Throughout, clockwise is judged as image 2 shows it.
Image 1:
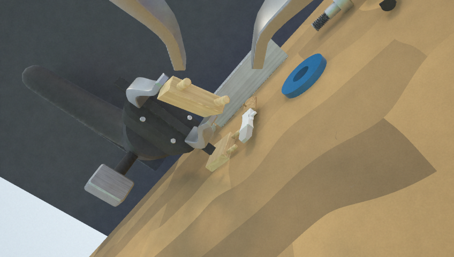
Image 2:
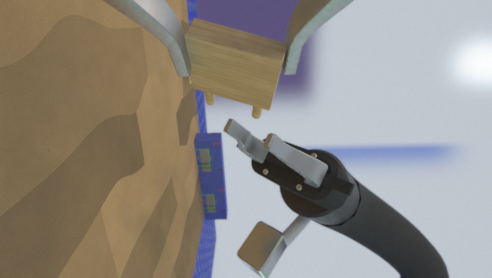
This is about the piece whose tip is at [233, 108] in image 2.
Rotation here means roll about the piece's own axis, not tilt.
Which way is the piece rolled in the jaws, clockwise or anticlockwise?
clockwise
